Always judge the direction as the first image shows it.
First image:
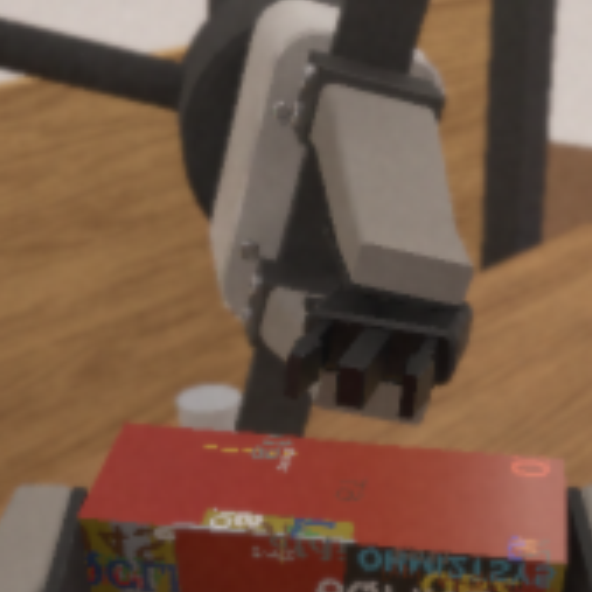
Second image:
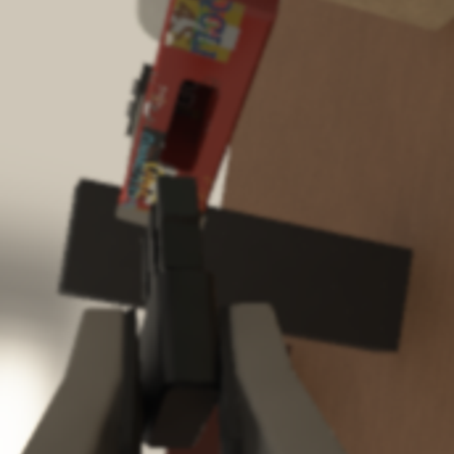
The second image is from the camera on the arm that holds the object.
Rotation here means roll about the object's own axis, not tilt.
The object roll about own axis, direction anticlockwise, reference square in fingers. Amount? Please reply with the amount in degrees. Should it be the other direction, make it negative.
10
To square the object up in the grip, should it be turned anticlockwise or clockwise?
clockwise
